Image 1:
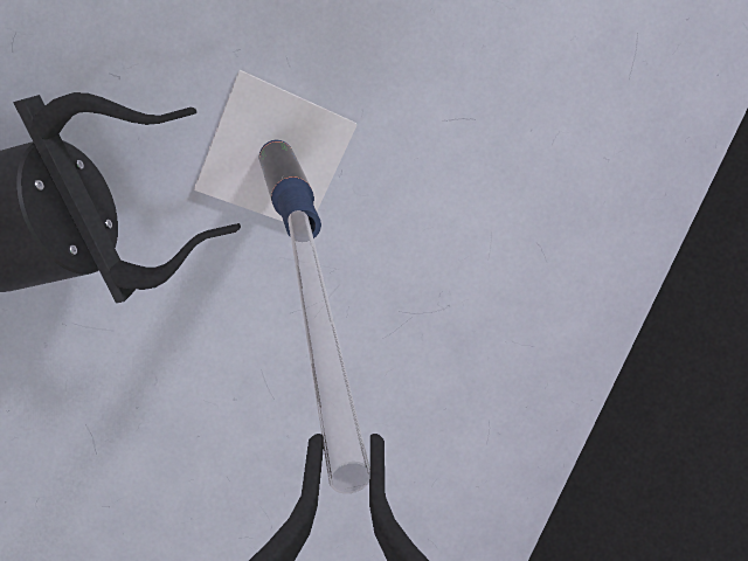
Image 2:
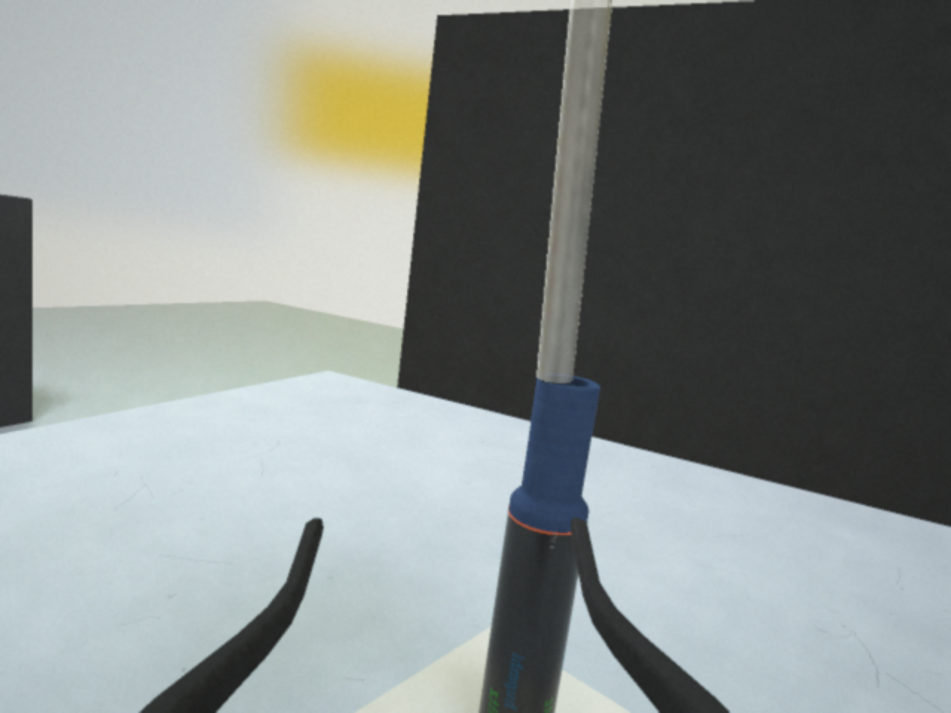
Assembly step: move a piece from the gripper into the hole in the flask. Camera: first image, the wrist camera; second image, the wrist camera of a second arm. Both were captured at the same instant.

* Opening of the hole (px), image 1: (303, 226)
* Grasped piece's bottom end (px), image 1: (298, 220)
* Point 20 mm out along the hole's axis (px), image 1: (310, 244)
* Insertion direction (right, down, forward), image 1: [-0.26, -0.47, 0.84]
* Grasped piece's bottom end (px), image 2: (554, 378)
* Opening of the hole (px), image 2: (568, 380)
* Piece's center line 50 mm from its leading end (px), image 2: (573, 181)
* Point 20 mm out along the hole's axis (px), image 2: (580, 306)
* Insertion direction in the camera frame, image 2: [-0.13, 0.98, 0.18]
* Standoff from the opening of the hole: 1 mm
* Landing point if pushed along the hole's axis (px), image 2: (554, 380)
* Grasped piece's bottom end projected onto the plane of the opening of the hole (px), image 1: (298, 219)
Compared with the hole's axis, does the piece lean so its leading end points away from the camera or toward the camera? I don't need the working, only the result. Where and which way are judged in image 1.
Away
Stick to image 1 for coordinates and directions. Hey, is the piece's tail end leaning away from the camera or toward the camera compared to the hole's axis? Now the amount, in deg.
Toward, 4°
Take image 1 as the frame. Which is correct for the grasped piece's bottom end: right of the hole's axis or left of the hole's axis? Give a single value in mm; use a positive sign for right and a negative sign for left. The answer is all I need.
-1
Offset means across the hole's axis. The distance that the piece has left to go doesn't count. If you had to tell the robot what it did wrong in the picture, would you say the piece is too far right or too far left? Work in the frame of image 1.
I'd say it's too far left.
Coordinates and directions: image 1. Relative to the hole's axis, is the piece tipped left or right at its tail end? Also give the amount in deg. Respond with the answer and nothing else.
Left, 3°
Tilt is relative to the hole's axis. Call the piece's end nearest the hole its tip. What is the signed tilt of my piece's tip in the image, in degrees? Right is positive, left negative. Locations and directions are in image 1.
3°
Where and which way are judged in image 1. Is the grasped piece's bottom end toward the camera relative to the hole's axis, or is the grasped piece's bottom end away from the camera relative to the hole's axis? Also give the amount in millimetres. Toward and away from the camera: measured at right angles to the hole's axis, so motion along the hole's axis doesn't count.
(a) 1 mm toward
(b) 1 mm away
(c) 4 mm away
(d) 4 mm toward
d
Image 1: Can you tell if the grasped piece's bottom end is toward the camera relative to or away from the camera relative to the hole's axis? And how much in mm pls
Toward, 4 mm
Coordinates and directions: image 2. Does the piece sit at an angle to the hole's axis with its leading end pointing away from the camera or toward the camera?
Away
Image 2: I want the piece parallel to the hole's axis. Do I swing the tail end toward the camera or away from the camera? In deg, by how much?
Away, 4°
